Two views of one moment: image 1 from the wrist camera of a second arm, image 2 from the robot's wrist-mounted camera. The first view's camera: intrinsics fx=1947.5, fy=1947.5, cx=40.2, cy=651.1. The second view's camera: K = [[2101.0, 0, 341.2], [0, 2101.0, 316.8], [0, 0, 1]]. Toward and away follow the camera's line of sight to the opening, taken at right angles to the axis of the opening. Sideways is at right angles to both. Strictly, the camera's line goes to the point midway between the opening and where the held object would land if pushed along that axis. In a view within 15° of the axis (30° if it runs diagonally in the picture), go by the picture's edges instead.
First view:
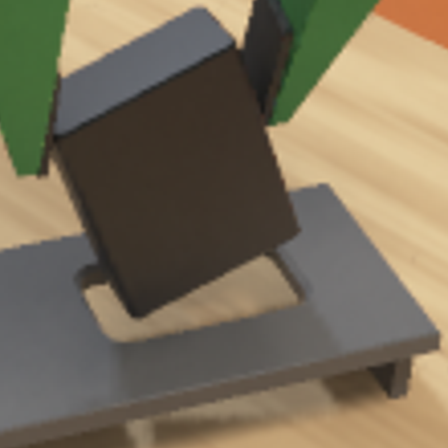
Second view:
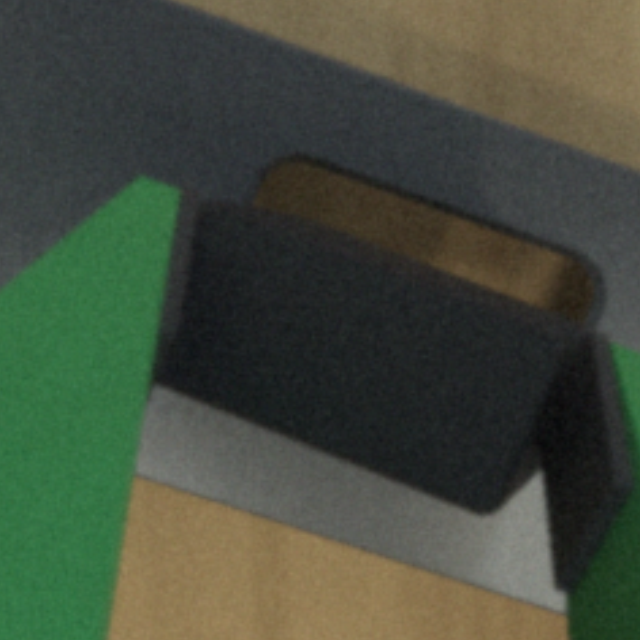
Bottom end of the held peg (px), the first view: (202, 256)
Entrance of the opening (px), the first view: (192, 284)
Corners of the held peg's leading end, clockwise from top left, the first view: (107, 277), (266, 193), (300, 234), (136, 321)
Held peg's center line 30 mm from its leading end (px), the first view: (139, 96)
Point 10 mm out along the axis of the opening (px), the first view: (195, 231)
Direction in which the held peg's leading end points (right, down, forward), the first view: [0.36, 0.63, 0.69]
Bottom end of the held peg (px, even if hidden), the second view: (414, 346)
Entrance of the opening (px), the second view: (406, 308)
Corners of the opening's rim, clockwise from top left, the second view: (273, 153), (608, 273), (534, 456), (203, 344)
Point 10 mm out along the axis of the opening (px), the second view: (422, 333)
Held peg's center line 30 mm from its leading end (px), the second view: (357, 354)
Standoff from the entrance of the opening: 6.5 mm
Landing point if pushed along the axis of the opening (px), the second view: (404, 329)
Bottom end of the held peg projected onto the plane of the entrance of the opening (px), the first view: (200, 291)

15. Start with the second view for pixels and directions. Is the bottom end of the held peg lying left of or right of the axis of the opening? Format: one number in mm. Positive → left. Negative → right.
+1.1

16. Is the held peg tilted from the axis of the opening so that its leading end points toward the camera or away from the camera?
Away

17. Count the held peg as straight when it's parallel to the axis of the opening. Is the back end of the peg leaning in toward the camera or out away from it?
toward

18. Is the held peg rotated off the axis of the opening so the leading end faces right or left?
Right

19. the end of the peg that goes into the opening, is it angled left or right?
right

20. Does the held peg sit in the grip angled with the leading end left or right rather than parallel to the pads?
Right

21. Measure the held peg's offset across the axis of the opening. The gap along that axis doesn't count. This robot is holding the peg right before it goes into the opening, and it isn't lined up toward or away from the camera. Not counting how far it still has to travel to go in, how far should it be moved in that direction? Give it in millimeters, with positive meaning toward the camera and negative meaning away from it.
+1.6 mm

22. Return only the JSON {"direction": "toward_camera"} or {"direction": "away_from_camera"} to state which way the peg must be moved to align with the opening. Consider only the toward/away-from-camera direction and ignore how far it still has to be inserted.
{"direction": "toward_camera"}
